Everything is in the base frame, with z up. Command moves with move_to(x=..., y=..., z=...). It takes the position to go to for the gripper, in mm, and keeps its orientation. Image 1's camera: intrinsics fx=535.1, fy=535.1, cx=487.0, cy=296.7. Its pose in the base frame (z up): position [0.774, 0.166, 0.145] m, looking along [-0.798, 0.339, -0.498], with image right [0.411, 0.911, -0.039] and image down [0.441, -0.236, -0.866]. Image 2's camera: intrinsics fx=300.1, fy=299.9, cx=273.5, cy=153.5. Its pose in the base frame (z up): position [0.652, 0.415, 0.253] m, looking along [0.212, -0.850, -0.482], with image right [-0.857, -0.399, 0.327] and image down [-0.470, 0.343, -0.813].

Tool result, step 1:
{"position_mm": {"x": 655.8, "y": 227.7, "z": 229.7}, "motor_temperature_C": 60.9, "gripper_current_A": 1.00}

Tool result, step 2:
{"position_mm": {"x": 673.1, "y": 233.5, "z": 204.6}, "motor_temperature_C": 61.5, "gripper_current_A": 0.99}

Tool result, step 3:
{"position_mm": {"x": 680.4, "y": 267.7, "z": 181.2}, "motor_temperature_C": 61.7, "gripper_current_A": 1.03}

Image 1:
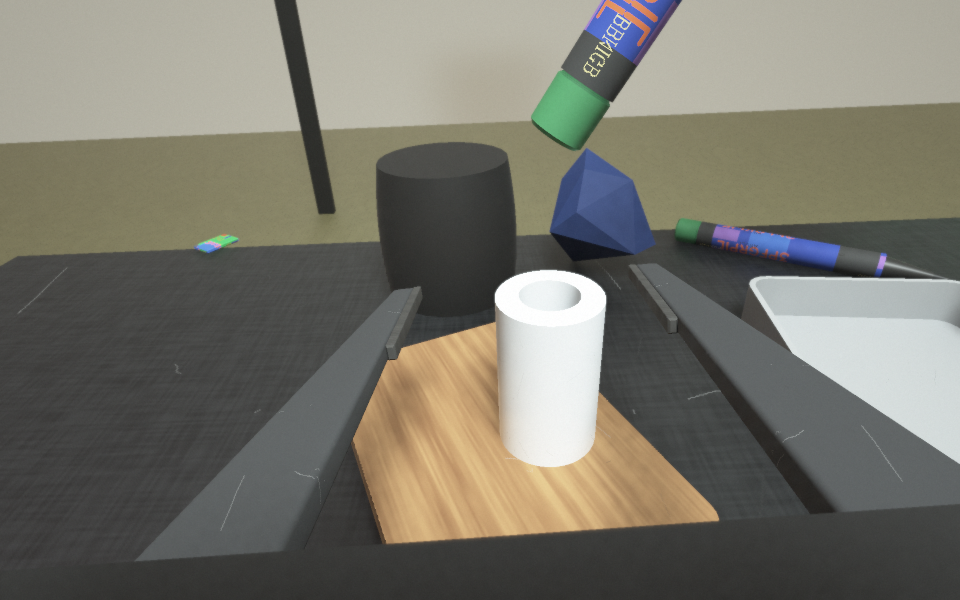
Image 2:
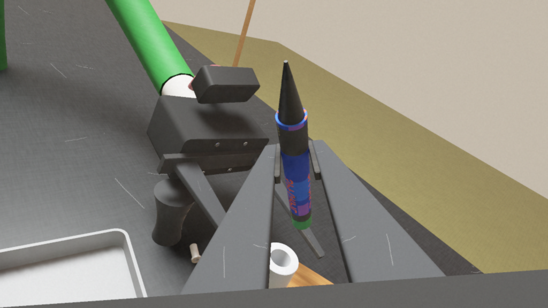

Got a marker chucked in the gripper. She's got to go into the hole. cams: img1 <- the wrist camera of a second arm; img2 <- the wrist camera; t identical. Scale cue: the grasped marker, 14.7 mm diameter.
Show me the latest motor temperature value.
61.7 C
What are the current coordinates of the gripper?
{"x": 680.4, "y": 267.7, "z": 181.2}
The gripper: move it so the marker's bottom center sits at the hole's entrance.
move_to(x=681.7, y=266.8, z=137.1)
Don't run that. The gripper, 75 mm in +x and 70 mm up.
move_to(x=755.4, y=267.7, z=251.2)
